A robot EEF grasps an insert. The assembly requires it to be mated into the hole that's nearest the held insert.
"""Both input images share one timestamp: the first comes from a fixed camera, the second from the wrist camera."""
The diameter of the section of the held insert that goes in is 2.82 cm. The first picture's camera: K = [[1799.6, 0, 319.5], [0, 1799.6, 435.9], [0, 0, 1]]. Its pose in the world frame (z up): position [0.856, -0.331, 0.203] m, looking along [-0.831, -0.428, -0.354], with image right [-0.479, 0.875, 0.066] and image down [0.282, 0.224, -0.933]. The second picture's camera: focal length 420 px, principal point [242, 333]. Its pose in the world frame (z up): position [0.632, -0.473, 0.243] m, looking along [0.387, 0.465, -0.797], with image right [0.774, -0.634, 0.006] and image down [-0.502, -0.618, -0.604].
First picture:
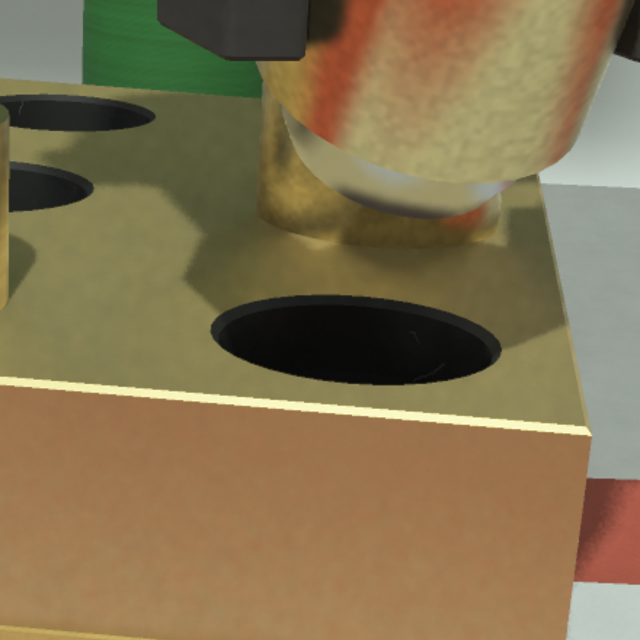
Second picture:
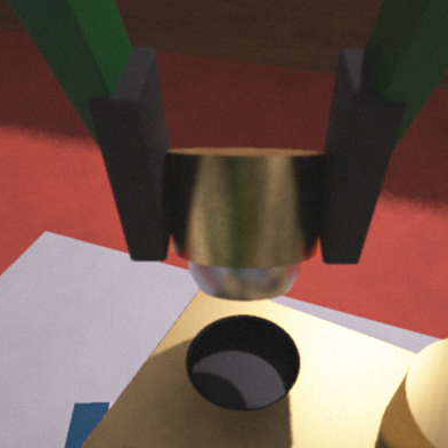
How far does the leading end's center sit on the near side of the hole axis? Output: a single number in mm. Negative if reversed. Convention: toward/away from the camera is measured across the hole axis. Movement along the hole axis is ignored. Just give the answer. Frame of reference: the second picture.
-7

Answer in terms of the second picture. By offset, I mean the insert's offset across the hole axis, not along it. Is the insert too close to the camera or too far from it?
Too far

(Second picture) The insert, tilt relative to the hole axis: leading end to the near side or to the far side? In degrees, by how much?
Near side, 26.9°
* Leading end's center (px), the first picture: [397, 145]
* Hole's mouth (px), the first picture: [356, 336]
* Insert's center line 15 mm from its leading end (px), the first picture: [433, 30]
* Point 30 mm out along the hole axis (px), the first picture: [375, 78]
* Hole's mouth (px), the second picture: [243, 358]
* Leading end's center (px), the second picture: [244, 284]
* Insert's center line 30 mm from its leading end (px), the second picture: [246, 159]
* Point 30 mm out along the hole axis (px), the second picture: [244, 288]
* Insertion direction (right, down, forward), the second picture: [-0.01, 0.60, 0.80]
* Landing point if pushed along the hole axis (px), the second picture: [243, 339]
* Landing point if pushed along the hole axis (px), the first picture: [379, 355]

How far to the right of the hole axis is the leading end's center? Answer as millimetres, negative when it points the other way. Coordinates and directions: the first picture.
+3
